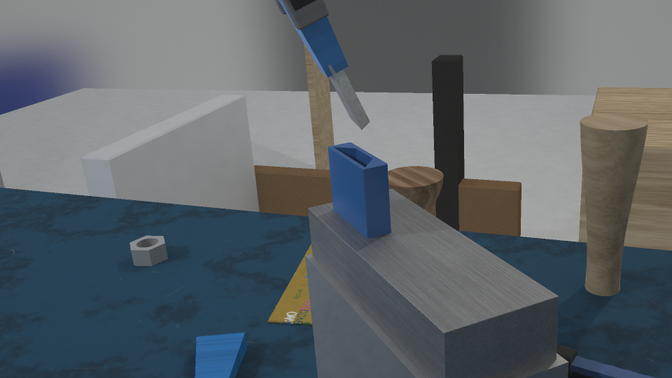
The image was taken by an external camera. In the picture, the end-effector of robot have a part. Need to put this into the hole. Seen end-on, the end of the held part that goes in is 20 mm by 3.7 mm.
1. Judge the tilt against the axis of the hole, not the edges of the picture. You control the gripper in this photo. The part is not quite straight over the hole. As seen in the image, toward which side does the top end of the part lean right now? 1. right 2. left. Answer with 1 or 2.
2
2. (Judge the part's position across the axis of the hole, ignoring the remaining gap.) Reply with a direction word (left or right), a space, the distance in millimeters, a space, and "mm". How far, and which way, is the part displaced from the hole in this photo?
right 2 mm
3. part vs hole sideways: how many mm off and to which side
2 mm, right
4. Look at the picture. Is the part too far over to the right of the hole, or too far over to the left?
right
